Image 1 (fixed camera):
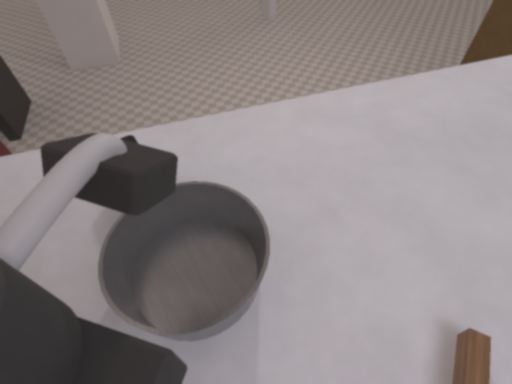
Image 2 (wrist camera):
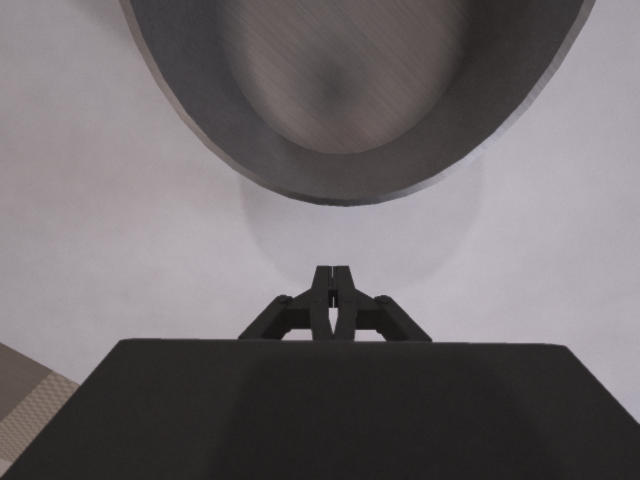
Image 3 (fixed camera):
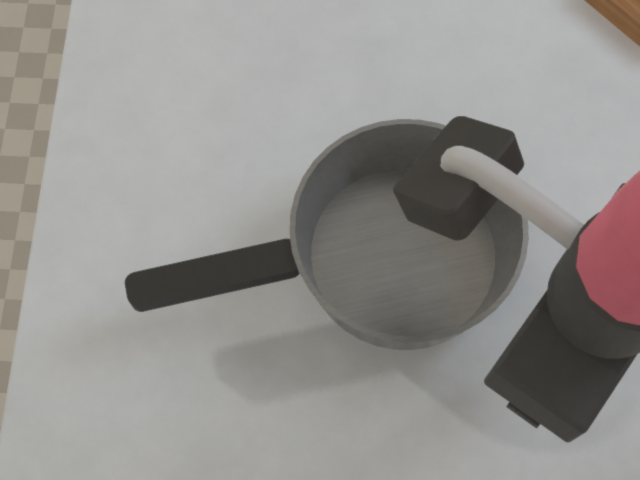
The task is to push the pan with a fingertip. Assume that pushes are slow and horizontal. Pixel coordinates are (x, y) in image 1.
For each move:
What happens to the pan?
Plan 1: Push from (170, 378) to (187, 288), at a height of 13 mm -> It slides along with almost no turn.
